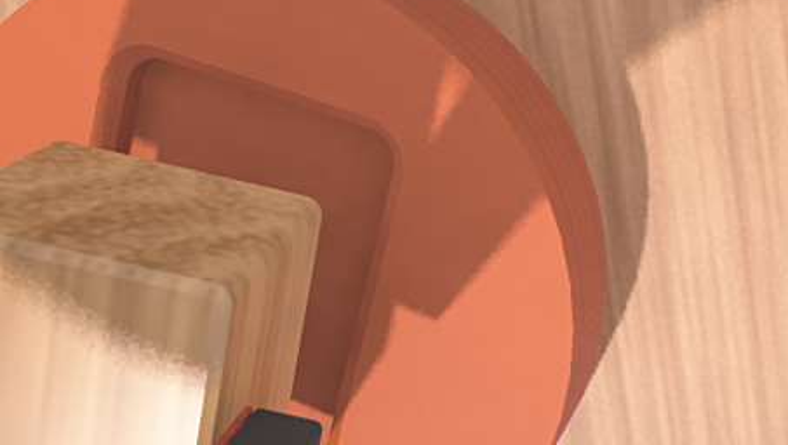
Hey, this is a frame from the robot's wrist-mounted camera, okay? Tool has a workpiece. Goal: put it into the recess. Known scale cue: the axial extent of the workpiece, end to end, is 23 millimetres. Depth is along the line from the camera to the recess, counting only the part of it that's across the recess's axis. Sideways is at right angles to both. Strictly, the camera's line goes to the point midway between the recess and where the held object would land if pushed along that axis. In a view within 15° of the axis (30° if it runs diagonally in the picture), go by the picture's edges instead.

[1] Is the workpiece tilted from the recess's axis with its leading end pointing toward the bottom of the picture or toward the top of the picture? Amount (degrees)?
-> up, 7 degrees

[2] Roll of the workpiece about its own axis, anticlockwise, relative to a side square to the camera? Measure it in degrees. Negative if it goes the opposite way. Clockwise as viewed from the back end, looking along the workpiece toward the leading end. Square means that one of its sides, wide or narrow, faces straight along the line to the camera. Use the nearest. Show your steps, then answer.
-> Across its leading end, its midline runs from [38, 314] to [288, 370]
Square to the camera, that would run from [67, 256] to [258, 426]
So it's rolled about 33° anticlockwise
So: +33

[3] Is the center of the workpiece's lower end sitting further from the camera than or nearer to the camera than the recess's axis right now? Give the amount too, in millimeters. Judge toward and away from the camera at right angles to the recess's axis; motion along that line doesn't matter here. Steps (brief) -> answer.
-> Leading end at [164, 342], recess at [217, 280]
Gap along the axis ≈ 8.9 mm
Pushed straight in, it lands at [211, 310]
Its miss has a component of 21.3 px further from the camera
Scale that way ≈ 7.36 px/mm
Offset = 21.3 / 7.36 = 2.9 mm
So: further, 2.9 mm

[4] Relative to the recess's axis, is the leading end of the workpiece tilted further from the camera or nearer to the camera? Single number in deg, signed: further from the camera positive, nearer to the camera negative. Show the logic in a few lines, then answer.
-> Leading end at [164, 342]
10 mm back along its center line: [115, 389]
If it were straight, that would be at [102, 383]
The difference has a component of 6.3 px nearer to the camera
At about 8.26 px/mm, that's 6.3 / 8.26 = 0.8 mm
Its back end leans asin(0.8 / 10) = 5° that way, so its leading end points further from the camera
So: +5

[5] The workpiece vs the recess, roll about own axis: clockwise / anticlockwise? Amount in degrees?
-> anticlockwise, 2 degrees
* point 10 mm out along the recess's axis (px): [163, 314]
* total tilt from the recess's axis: 8 degrees
